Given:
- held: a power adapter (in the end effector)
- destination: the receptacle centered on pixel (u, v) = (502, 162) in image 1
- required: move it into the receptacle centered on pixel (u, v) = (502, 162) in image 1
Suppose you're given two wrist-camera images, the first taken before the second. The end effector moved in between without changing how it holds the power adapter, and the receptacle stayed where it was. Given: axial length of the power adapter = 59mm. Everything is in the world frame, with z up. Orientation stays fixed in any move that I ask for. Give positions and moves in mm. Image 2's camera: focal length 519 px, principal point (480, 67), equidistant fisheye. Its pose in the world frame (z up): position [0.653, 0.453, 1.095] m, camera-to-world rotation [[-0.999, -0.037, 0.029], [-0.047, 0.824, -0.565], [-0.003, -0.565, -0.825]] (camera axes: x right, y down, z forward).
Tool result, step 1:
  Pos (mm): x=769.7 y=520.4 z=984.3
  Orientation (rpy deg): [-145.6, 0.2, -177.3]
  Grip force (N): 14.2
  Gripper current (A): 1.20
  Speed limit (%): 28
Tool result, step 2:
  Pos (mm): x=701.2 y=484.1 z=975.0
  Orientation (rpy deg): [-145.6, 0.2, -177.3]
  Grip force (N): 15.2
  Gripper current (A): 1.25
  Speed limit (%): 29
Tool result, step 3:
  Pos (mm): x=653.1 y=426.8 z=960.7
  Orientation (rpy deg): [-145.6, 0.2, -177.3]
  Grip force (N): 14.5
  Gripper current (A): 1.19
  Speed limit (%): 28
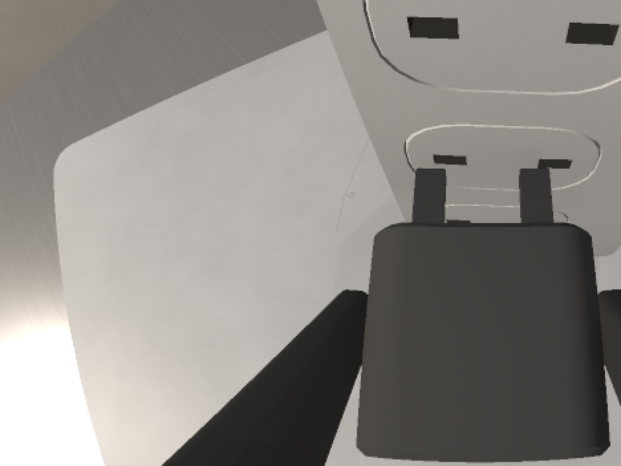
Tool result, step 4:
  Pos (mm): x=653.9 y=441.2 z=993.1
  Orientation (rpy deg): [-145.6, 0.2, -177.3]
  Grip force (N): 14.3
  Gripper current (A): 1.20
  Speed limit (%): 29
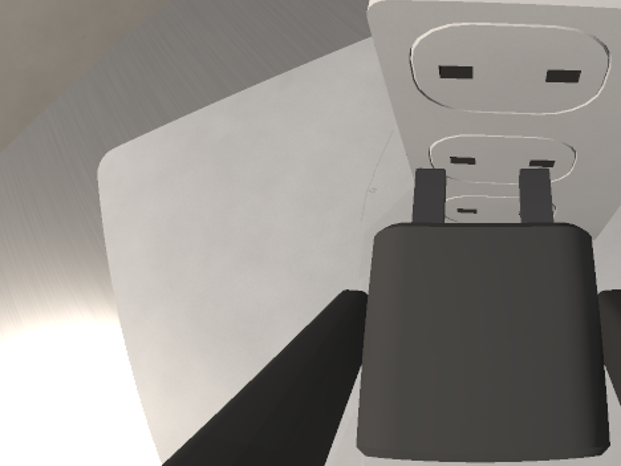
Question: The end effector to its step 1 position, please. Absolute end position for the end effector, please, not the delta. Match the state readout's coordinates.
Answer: x=769.7 y=520.4 z=984.3

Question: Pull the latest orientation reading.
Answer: [-145.6, 0.2, -177.3]
